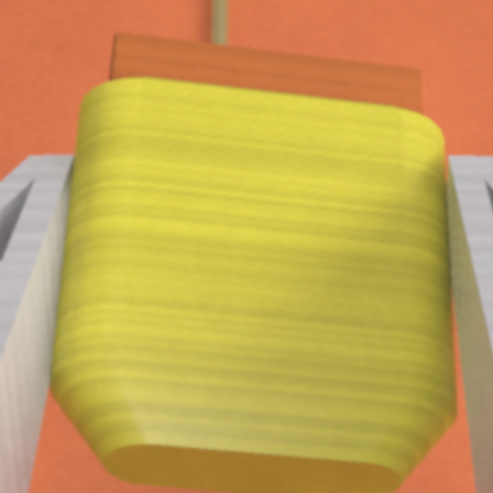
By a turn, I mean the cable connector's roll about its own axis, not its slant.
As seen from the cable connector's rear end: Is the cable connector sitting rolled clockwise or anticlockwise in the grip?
Clockwise

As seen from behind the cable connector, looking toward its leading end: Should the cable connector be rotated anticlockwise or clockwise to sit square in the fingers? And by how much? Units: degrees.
Anticlockwise, 10°
